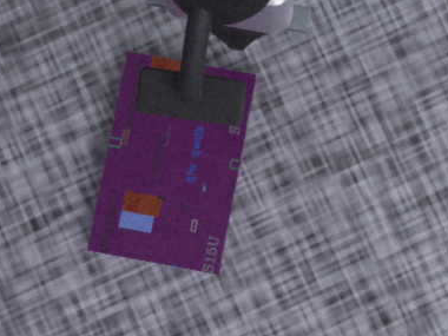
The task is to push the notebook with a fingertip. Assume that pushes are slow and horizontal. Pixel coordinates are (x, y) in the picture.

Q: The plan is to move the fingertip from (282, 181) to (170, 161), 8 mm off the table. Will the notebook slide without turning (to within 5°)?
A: Yes.
